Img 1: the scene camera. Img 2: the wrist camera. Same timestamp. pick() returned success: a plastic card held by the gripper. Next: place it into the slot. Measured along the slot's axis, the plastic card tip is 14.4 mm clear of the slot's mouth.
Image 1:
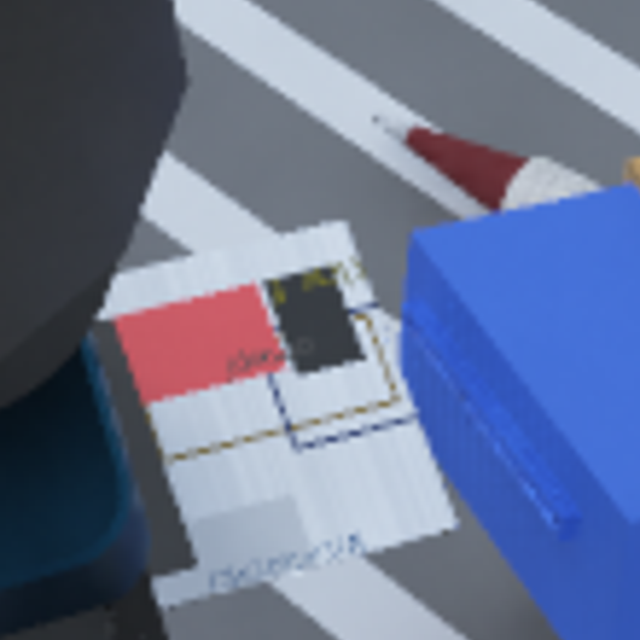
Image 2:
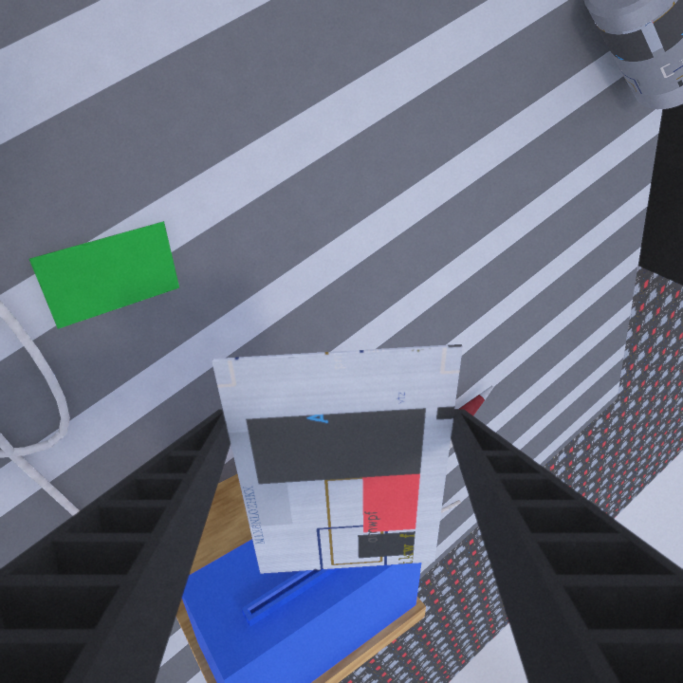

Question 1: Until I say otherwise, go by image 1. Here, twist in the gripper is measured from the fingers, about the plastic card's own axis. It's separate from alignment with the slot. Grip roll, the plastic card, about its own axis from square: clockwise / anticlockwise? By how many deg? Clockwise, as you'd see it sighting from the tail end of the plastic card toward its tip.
anticlockwise, 3°
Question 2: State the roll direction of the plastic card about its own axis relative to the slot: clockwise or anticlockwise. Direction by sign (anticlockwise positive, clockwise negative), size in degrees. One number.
-32
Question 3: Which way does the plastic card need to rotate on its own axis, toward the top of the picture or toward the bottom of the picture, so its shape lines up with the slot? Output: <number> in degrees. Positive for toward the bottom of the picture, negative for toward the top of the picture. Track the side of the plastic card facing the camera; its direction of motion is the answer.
-32
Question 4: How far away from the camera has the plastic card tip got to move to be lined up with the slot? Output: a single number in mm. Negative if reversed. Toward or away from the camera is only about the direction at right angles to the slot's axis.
7.0
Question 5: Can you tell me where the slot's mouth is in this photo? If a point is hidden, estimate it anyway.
(478, 418)
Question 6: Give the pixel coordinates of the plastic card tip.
(400, 371)
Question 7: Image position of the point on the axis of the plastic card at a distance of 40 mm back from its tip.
(173, 429)
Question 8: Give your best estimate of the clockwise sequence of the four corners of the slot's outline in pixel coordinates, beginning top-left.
(409, 321), (552, 515), (551, 521), (409, 327)
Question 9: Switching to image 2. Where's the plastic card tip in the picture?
(347, 566)
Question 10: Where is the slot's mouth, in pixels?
(322, 565)
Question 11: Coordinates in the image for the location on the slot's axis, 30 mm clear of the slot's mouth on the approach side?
(318, 511)
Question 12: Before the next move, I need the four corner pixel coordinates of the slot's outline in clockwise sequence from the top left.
(252, 607), (381, 525), (384, 528), (254, 610)
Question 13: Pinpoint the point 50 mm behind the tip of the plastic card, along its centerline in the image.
(342, 461)
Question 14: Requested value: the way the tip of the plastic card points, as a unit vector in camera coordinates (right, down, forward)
[0.03, 0.79, 0.62]
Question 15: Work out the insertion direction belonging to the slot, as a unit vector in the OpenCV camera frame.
[0.01, 0.79, 0.61]
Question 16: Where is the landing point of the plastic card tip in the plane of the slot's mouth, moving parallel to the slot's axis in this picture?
(348, 590)
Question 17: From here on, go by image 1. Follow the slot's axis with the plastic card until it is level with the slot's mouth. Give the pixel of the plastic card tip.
(480, 352)
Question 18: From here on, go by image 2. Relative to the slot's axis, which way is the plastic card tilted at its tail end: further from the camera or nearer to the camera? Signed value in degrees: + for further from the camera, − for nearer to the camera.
-1
